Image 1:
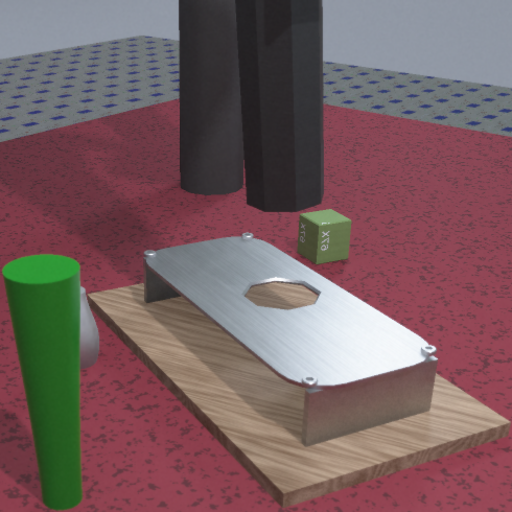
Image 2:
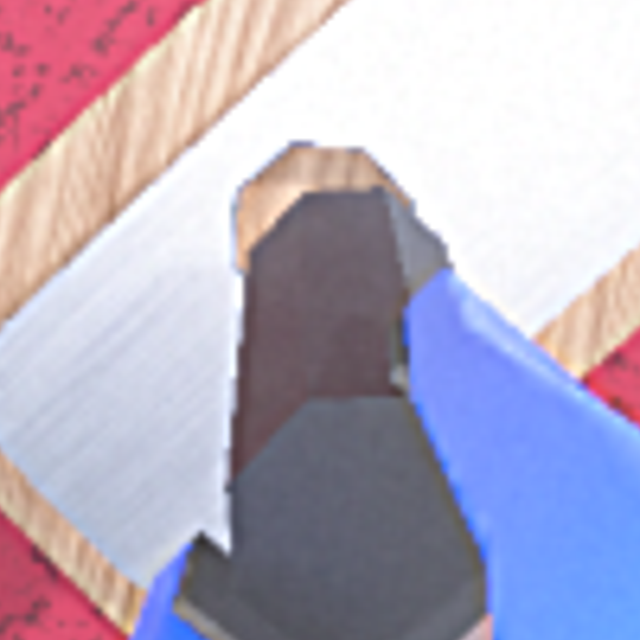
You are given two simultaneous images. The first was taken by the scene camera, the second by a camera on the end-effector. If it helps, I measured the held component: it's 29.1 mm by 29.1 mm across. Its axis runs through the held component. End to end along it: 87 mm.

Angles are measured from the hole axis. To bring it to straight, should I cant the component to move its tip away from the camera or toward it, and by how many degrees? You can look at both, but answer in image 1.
Tip toward the camera, 3°
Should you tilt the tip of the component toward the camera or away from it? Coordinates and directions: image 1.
toward
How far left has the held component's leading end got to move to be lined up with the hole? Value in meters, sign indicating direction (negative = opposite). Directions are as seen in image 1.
0.000
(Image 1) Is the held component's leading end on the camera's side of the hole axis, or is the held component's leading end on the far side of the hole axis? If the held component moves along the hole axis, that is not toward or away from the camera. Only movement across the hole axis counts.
Camera's side
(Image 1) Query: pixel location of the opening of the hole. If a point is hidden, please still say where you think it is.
(281, 293)
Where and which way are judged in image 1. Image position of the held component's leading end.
(285, 198)
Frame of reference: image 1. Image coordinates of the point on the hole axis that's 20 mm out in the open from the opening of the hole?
(284, 248)
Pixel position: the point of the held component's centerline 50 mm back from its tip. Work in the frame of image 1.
(281, 67)
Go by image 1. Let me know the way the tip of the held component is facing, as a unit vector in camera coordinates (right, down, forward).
[0.09, 0.84, 0.54]
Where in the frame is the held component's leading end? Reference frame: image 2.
(348, 285)
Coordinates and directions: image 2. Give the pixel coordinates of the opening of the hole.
(322, 234)
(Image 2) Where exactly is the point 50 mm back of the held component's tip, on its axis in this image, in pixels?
(362, 404)
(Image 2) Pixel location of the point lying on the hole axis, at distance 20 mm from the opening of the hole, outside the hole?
(317, 257)
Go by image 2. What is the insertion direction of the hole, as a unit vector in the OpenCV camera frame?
[0.01, -0.17, 0.98]
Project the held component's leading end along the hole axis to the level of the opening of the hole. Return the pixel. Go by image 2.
(356, 231)
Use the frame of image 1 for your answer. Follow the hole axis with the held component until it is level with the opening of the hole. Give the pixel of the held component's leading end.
(280, 298)
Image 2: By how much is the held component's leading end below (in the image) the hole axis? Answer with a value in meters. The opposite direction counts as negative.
-0.001
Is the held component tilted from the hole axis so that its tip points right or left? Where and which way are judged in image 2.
Left
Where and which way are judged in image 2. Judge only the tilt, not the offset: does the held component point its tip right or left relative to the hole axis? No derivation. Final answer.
Left
